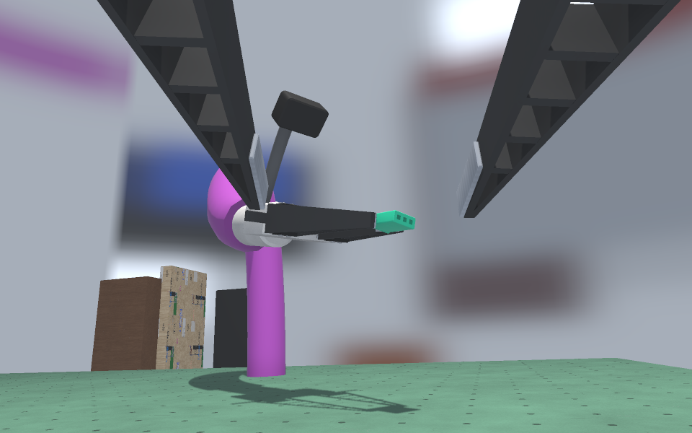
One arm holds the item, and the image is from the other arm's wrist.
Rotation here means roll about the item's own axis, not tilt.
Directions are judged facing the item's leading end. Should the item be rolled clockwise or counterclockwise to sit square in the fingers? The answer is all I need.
counterclockwise
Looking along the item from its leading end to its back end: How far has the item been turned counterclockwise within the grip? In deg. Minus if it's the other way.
-9
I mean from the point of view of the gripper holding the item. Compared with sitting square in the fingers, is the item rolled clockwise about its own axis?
no
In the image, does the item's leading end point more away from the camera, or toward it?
toward
